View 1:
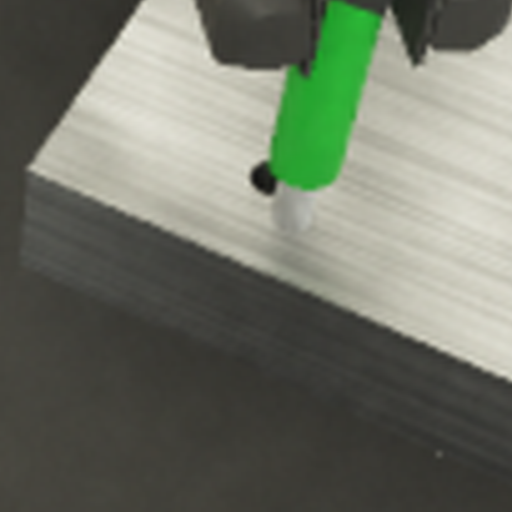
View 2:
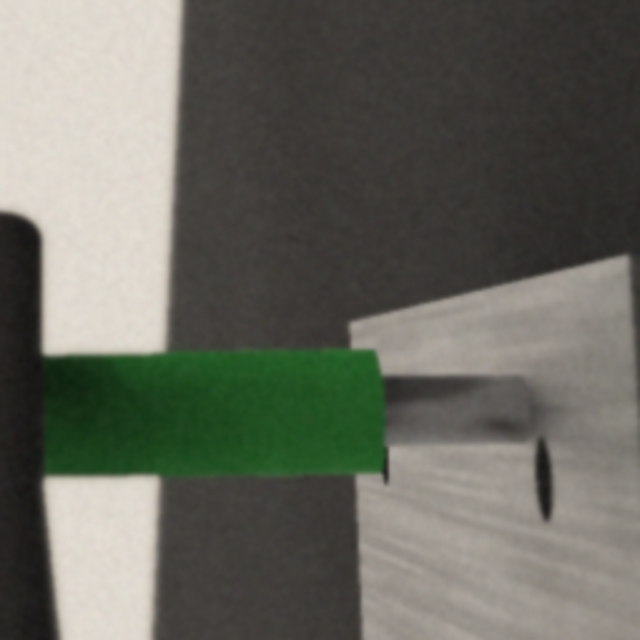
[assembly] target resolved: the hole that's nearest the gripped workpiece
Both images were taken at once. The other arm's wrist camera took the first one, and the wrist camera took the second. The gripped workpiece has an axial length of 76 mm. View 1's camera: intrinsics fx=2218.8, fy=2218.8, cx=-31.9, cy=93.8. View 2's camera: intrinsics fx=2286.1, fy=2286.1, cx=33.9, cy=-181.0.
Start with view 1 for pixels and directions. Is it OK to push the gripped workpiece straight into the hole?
No. Shift the gripped workpiece 2 mm left and 4 mm farther from the camera. Then slide it straight in.
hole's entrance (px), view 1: [272, 178]
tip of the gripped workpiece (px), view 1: [290, 217]
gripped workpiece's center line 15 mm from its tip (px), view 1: [316, 114]
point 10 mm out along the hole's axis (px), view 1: [287, 110]
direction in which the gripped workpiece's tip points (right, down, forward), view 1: [-0.05, 0.66, 0.75]
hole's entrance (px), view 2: [543, 479]
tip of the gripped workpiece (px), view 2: [523, 408]
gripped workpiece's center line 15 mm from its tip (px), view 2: [261, 412]
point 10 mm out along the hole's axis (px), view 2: [363, 481]
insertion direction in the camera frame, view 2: [1.00, -0.01, 0.01]
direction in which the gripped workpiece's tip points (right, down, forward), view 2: [1.00, -0.02, 0.00]
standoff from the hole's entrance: 0 mm
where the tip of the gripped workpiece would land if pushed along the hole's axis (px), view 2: [526, 408]
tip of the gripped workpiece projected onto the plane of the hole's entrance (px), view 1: [290, 218]
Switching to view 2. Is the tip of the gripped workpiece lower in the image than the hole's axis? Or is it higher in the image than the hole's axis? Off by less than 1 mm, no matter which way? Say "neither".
higher
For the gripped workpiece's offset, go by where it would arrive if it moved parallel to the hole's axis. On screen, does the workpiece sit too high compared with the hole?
Yes
